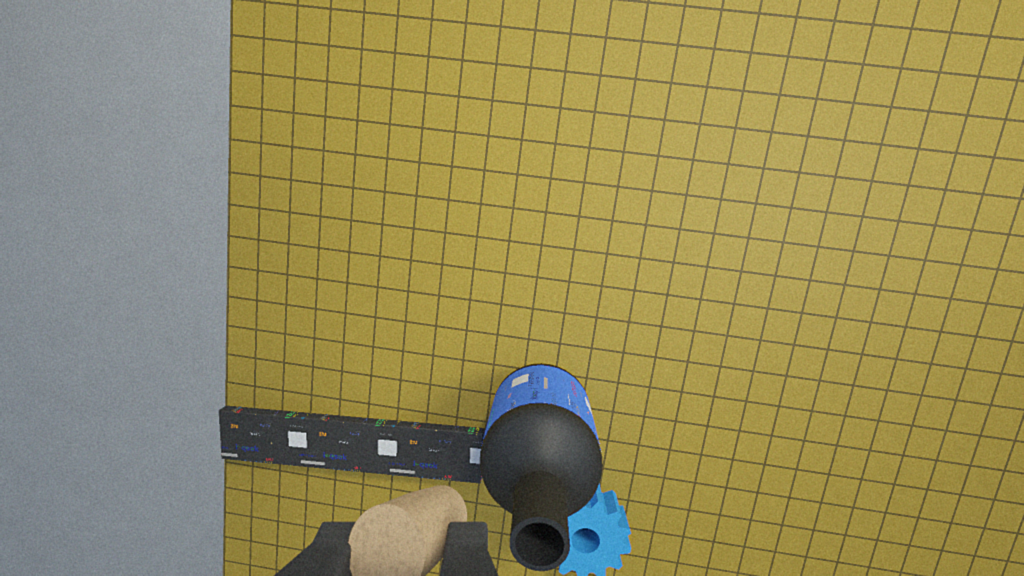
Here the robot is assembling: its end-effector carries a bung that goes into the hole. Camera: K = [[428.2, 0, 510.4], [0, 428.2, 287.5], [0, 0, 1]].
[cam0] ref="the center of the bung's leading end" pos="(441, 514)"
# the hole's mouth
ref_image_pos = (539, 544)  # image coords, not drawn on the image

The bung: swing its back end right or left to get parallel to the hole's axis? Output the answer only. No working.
Right
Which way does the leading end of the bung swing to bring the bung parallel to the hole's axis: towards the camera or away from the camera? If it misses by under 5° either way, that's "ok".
Towards
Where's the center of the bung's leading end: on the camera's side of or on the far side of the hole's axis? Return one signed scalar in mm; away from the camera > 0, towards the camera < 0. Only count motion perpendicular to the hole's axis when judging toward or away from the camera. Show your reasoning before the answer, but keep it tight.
Leading end at (441, 514), hole at (539, 544)
Gap along the axis ≈ 33.5 mm
Pushed straight in, it lands at (466, 442)
Its miss has a component of 88.2 px towards the camera
Scale that way ≈ 2.8 px/mm
Offset = 88.2 / 2.8 = 31.5 mm
Answer: -31.5
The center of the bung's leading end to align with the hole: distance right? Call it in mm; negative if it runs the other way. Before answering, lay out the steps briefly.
Leading end at (441, 514), hole at (539, 544)
Gap along the axis ≈ 33.5 mm
Pushed straight in, it lands at (466, 442)
Its miss has a component of 87.0 px left
Scale that way ≈ 3.1 px/mm
Offset = 87.0 / 3.1 = 28.1 mm
Answer: 28.1
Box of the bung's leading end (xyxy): [417, 485, 466, 543]
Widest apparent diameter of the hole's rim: 50 px
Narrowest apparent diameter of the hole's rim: 43 px
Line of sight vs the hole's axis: 40°
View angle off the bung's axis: 28°
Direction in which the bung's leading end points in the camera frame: [0.27, 0.21, 0.94]
